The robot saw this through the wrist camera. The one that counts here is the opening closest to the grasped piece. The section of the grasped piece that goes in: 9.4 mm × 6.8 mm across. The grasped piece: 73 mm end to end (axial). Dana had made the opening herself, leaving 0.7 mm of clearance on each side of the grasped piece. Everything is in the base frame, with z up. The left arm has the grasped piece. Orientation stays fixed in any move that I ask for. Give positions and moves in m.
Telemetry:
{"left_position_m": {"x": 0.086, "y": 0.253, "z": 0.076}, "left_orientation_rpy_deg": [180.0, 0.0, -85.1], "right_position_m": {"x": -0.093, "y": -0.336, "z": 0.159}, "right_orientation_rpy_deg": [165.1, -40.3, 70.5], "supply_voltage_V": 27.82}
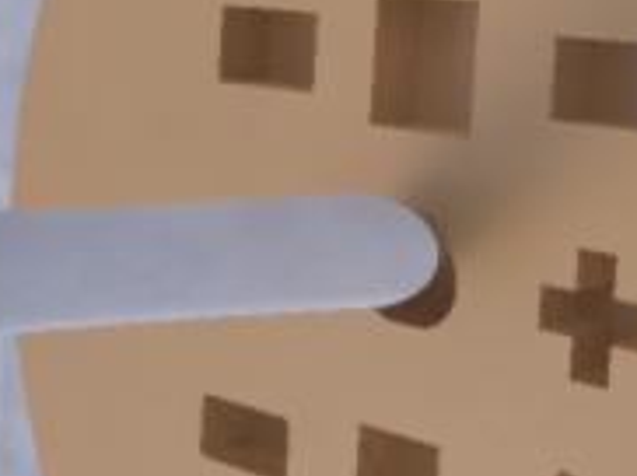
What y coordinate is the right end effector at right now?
-0.336 m
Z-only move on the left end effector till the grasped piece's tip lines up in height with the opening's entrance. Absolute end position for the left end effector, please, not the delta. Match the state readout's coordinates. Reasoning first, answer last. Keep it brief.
Now at {"x": 0.086, "y": 0.253, "z": 0.076}
Move by {"x": 0.000, "y": 0.000, "z": -0.001}
x: 0.086 + 0.000 = 0.086
y: 0.253 + 0.000 = 0.253
z: 0.076 - 0.001 = 0.075
Final answer: {"x": 0.086, "y": 0.253, "z": 0.075}
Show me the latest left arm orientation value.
[180.0, 0.0, -85.1]
